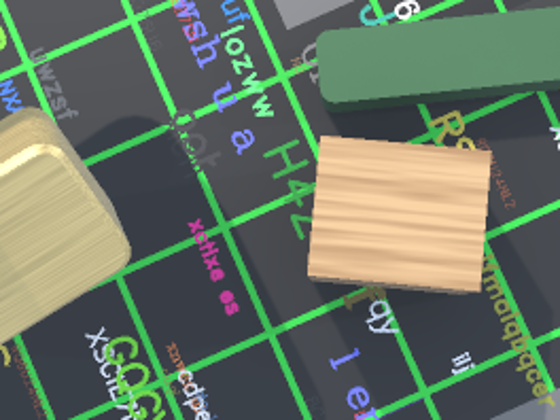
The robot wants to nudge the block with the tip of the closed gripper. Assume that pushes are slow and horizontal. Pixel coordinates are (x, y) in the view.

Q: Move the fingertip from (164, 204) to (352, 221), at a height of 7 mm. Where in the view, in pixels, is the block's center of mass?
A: (395, 220)

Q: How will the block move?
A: It slides along with almost no turn.
